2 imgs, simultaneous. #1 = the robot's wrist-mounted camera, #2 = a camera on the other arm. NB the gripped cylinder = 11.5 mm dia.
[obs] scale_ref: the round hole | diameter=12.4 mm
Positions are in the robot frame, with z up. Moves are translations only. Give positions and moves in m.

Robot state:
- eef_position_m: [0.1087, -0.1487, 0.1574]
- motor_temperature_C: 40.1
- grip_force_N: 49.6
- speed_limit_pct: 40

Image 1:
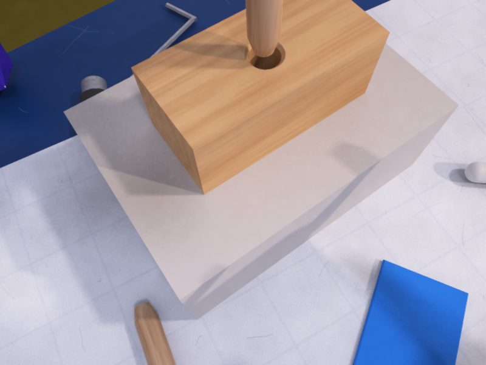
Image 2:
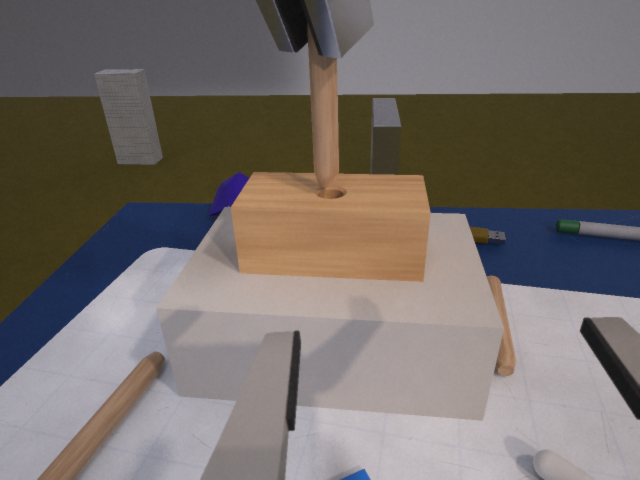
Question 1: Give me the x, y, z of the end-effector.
[0.1087, -0.1487, 0.1574]
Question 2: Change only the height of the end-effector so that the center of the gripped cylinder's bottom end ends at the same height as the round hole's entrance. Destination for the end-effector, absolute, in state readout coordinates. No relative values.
[0.1087, -0.1487, 0.1533]
